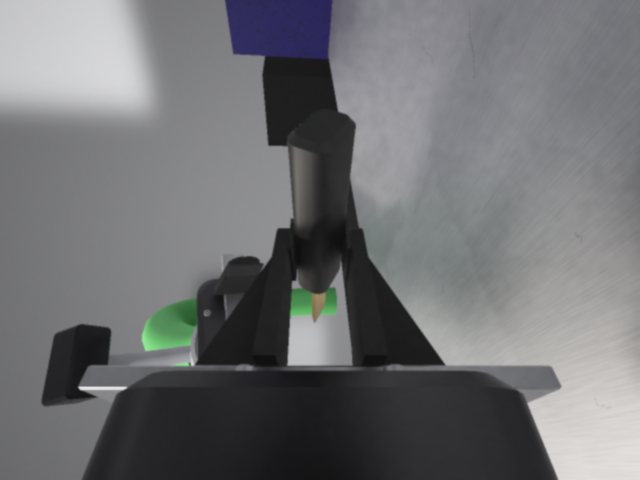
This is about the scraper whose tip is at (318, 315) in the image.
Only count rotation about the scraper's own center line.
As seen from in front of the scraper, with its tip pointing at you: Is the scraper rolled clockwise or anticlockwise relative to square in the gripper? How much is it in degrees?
anticlockwise, 28 degrees
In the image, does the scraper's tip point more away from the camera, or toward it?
away
